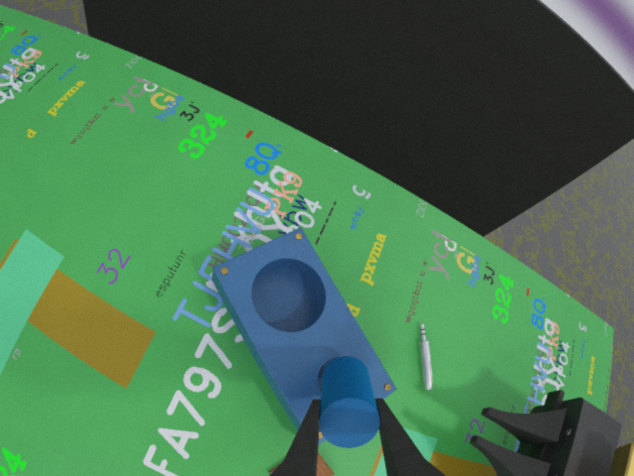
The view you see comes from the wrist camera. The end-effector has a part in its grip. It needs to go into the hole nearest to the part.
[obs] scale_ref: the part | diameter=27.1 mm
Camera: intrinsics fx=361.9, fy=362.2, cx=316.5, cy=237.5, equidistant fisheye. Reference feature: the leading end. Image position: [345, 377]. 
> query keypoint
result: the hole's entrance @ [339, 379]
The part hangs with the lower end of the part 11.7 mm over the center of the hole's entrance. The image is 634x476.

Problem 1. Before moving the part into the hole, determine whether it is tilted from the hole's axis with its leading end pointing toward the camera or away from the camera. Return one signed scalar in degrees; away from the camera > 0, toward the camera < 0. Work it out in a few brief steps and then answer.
Leading end at [345, 377]
50 mm back along its center line: [349, 420]
If it were straight, that would be at [385, 374]
The difference has a component of 31.5 px toward the camera
At about 2.0 px/mm, that's 31.5 / 2.0 = 15.8 mm
Its back end leans asin(15.8 / 50) = 18° that way, so its leading end points away from the camera
So: 18
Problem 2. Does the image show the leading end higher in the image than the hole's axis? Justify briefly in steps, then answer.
Leading end at [345, 377], hole at [339, 379]
Gap along the axis ≈ 11.7 mm
Pushed straight in, it lands at [339, 377]
Its miss has a component of 1.8 px up in the image
Scale that way ≈ 1.6 px/mm
Offset = 1.8 / 1.6 = 1.1 mm
So: Yes
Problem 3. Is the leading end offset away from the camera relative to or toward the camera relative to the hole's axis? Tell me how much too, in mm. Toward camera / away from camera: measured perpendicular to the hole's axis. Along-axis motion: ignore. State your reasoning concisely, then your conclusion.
Leading end at [345, 377], hole at [339, 379]
Gap along the axis ≈ 11.7 mm
Pushed straight in, it lands at [339, 377]
Its miss has a component of 0.4 px toward the camera
Scale that way ≈ 1.54 px/mm
Offset = 0.4 / 1.54 = 0.3 mm
So: Toward, 0.3 mm
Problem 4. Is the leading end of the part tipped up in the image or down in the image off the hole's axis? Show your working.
Leading end at [345, 377]
50 mm back along its center line: [349, 420]
If it were straight, that would be at [385, 374]
The difference has a component of 43.3 px down in the image
At about 2.13 px/mm, that's 43.3 / 2.13 = 20.3 mm
Its back end leans asin(20.3 / 50) = 24° that way, so its leading end points up in the image
So: Up
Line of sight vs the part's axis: 24°
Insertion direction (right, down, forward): [-0.29, 0.37, 0.88]
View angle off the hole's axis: 20°
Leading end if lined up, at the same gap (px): [346, 379]
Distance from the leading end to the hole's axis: 1.2 mm
